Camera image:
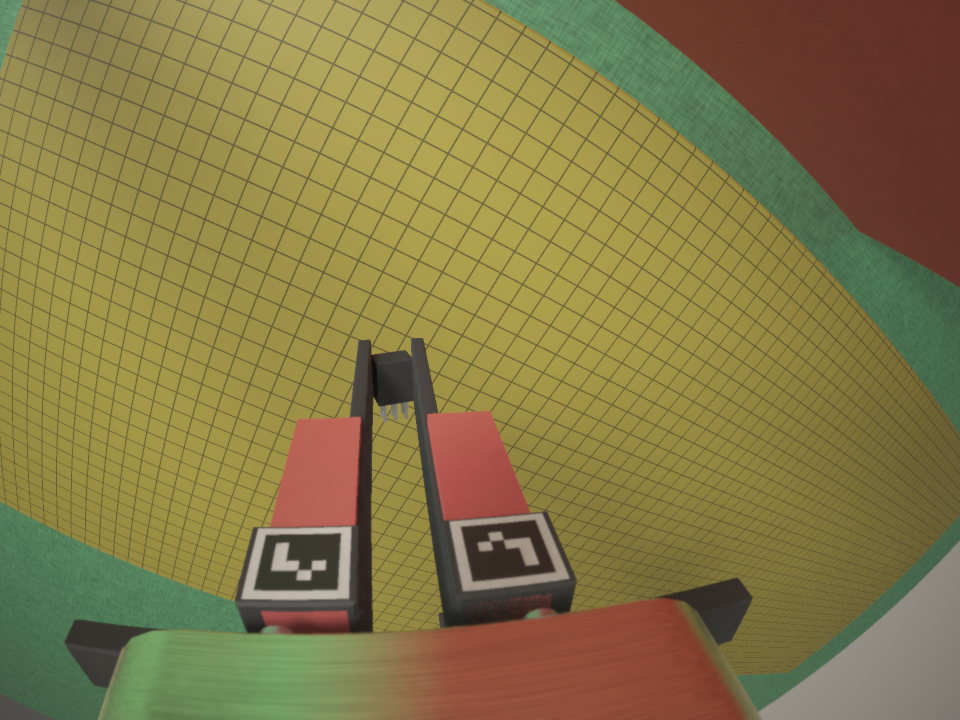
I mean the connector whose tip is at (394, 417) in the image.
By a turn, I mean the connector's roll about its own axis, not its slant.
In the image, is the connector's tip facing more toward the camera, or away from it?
away
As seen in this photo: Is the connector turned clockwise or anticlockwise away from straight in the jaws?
anticlockwise
